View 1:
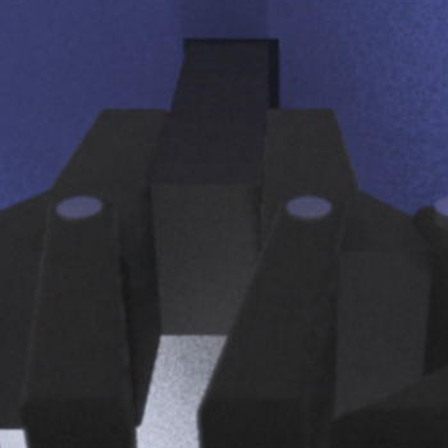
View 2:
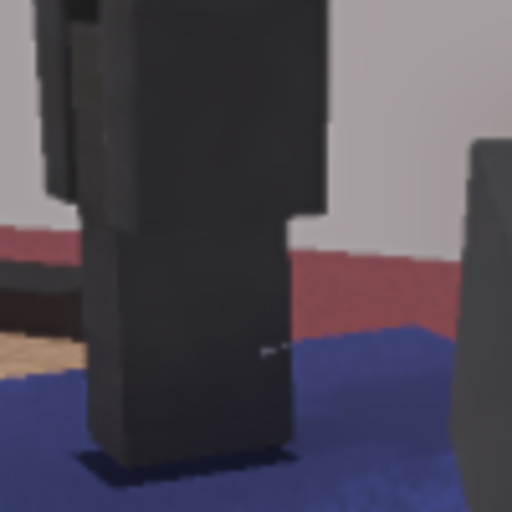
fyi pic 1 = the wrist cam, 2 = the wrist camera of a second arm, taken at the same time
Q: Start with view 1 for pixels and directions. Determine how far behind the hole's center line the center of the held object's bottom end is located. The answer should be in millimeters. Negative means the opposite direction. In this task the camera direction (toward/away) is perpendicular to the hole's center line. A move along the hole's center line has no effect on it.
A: -1
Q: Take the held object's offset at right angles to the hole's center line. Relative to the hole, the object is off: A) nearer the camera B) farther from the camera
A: A
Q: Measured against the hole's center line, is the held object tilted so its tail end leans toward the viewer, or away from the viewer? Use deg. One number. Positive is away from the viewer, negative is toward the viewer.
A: 0
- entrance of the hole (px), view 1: [233, 107]
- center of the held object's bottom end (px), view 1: [229, 105]
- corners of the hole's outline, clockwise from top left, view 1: [183, 38], [279, 38], [279, 170], [190, 170]
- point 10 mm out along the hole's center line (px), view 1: [230, 130]
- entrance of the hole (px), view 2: [184, 457]
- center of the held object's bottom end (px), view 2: [190, 441]
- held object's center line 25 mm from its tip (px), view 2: [183, 237]
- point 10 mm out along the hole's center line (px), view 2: [181, 376]
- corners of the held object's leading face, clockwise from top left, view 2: [88, 439], [250, 415], [294, 443], [125, 469]
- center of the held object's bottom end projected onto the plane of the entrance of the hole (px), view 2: [191, 455]
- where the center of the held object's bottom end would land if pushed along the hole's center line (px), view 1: [230, 101]
